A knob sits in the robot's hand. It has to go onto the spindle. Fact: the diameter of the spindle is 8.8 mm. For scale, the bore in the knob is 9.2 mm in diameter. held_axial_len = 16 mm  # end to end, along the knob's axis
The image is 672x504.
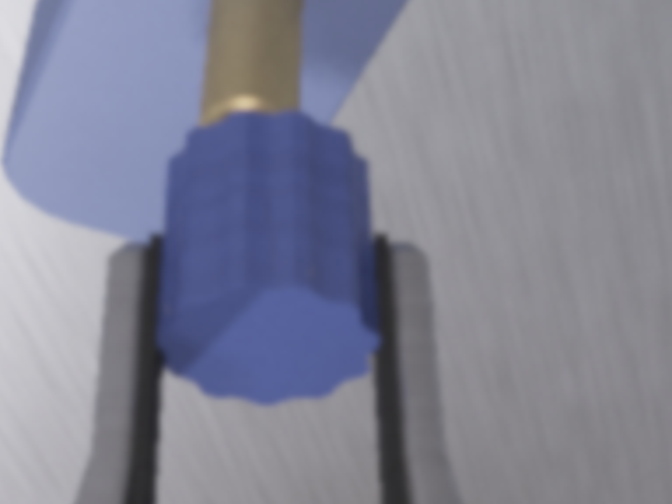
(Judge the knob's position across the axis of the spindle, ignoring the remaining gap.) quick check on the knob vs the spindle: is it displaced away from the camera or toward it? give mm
toward the camera, 2 mm
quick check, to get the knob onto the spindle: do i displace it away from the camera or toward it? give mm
away from the camera, 2 mm
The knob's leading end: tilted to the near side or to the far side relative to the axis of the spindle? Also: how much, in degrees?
3° to the near side
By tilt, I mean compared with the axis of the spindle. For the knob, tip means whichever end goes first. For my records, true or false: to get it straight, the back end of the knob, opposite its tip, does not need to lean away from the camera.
True
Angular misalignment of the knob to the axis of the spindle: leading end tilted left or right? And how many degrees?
2° left
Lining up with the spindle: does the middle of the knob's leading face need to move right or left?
left
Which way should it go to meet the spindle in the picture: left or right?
Left
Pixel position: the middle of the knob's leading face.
(267, 172)
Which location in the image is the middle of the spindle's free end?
(248, 138)
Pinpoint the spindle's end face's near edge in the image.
(249, 108)
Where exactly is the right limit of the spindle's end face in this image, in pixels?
(292, 141)
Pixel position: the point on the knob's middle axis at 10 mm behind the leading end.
(267, 276)
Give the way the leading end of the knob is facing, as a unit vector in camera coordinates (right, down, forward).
[0.00, -0.68, 0.73]
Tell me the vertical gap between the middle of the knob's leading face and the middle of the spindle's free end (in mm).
5
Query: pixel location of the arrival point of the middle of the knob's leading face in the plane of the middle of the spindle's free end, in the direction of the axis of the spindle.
(270, 125)
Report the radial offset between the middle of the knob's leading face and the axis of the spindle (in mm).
3
